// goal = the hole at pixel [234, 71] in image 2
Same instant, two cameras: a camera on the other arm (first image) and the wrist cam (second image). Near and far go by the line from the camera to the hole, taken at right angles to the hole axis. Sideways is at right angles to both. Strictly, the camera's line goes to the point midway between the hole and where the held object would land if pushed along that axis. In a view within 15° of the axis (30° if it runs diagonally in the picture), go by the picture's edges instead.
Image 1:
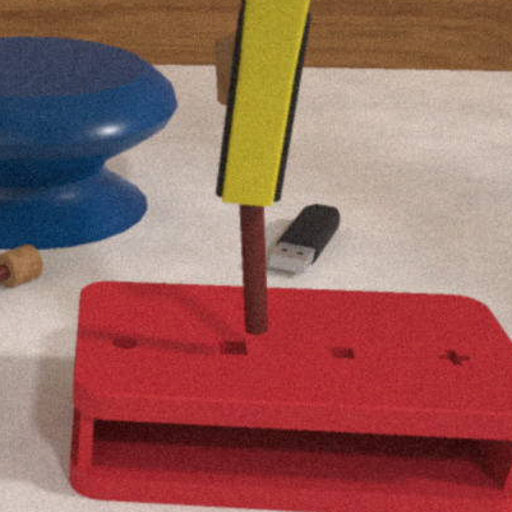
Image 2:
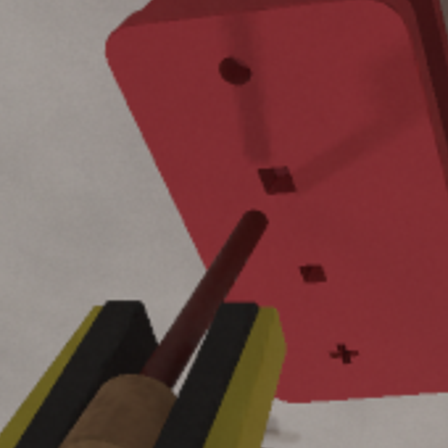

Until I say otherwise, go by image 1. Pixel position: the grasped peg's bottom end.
(256, 329)
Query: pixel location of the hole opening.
(124, 342)
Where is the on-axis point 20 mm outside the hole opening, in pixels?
(130, 264)
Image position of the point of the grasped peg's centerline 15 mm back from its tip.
(254, 267)
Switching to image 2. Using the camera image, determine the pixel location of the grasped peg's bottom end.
(255, 221)
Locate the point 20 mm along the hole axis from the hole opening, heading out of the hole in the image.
(192, 132)
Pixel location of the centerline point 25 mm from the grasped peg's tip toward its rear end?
(208, 296)
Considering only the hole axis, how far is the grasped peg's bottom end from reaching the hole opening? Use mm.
6.9 mm
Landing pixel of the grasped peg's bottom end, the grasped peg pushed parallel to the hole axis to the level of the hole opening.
(266, 199)
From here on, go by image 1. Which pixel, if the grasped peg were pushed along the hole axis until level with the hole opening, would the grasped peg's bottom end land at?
(252, 356)
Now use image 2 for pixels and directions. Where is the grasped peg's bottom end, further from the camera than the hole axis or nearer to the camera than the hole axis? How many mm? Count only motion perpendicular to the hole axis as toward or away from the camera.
24.0 mm further
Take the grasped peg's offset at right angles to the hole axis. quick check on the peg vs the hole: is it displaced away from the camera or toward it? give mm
away from the camera, 24.0 mm
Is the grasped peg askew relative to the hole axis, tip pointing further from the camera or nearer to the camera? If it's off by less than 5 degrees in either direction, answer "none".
Further
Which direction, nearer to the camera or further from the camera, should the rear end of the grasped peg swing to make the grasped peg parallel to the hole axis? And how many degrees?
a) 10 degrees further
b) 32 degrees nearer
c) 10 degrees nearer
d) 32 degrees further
a
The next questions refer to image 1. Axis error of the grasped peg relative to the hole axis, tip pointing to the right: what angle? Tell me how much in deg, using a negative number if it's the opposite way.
10
